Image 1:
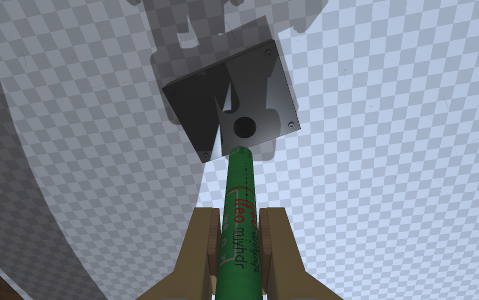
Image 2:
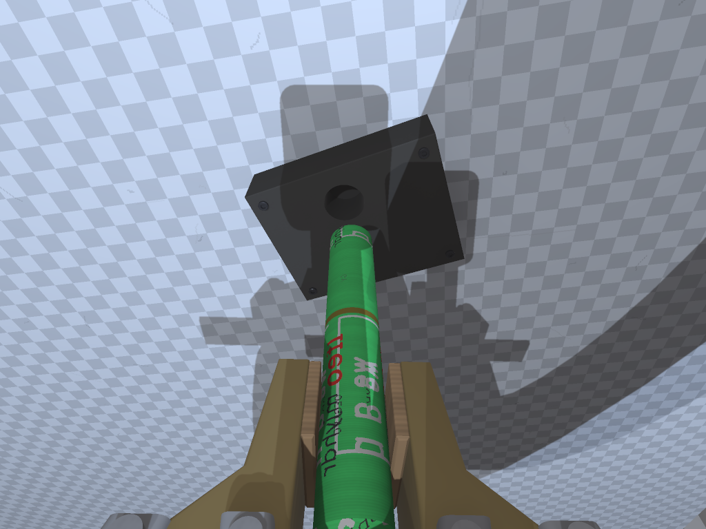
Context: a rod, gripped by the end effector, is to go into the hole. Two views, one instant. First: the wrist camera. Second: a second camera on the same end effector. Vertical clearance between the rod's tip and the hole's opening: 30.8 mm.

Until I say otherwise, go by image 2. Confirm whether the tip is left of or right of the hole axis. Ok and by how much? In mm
right, 2.7 mm

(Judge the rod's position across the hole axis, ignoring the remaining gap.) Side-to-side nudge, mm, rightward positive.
-2.7 mm

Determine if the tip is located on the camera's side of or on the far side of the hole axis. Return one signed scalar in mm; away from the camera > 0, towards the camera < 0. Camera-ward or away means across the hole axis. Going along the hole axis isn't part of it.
-4.5

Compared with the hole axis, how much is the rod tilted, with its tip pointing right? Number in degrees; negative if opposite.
0

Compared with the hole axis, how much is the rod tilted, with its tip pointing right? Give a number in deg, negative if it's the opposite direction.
0

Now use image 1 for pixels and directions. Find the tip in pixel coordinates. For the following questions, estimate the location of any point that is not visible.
(240, 155)

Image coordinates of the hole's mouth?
(244, 127)

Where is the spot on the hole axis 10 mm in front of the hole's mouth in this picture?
(244, 133)

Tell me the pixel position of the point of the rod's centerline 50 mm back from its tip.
(239, 218)

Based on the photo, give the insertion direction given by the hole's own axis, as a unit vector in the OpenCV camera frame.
[0.00, -0.47, 0.89]

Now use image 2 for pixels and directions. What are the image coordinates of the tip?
(351, 239)

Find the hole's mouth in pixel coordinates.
(344, 203)

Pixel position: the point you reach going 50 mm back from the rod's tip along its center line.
(352, 365)

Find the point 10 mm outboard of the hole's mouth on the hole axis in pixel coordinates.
(343, 216)

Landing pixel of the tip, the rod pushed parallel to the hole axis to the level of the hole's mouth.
(351, 193)

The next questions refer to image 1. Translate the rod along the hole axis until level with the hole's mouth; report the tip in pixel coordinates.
(240, 133)
